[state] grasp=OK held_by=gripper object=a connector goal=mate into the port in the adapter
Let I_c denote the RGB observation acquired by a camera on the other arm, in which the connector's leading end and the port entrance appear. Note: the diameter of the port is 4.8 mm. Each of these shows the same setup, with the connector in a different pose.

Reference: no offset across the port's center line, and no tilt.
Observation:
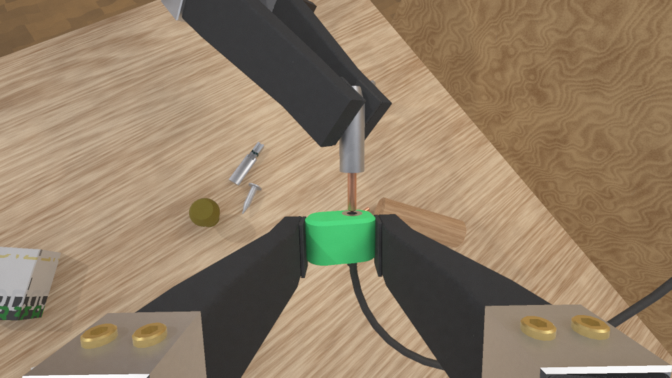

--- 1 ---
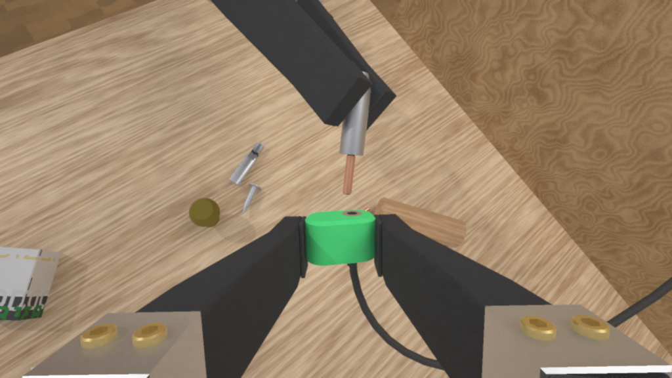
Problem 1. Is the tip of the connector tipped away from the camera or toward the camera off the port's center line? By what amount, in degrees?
6.7° toward
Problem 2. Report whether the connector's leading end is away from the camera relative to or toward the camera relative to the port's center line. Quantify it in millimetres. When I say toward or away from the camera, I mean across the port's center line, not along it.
2.0 mm away
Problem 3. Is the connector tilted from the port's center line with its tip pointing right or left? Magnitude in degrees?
6.6° left

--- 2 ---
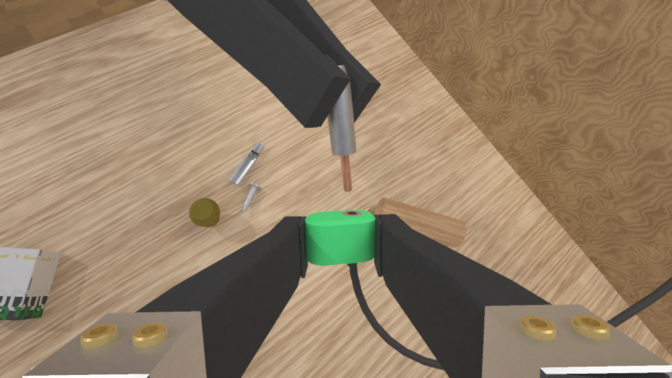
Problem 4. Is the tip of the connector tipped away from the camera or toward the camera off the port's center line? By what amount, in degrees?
8.0° away
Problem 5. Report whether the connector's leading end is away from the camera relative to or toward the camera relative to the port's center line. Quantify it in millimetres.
3.2 mm away
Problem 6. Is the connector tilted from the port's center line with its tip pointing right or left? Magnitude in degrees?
5.3° right
